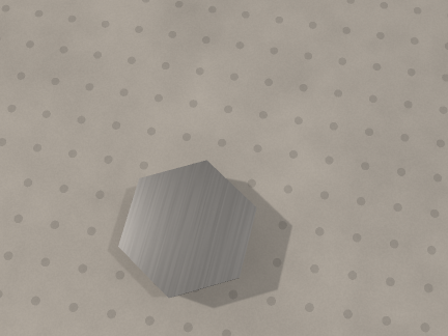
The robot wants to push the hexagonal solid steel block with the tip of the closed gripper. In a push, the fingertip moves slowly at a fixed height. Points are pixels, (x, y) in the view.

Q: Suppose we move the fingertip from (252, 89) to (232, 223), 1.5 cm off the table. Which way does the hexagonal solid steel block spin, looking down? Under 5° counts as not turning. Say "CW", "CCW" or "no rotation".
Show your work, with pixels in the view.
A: In the view, it goes mostly down.
The center of mass is at (191, 230).
The push's line passes right of the center of mass.
Pushing down, right of the center of mass, turns it clockwise.
Answer: CW
